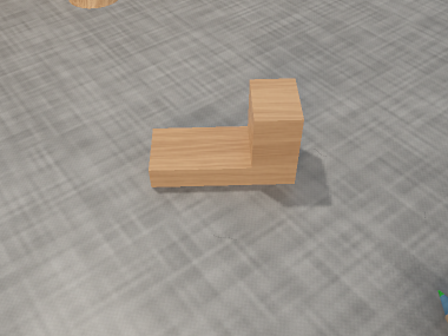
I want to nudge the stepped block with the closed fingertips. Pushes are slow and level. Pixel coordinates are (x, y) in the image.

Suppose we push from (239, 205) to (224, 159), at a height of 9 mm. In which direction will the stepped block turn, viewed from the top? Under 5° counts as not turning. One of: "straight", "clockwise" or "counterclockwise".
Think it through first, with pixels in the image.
In the image, it goes mostly up.
The center of mass is at (243, 142). Projected to the push's height, it's at (242, 151).
The push's line passes left of the center of mass.
Pushing up, left of the center of mass, turns it clockwise.
Answer: clockwise
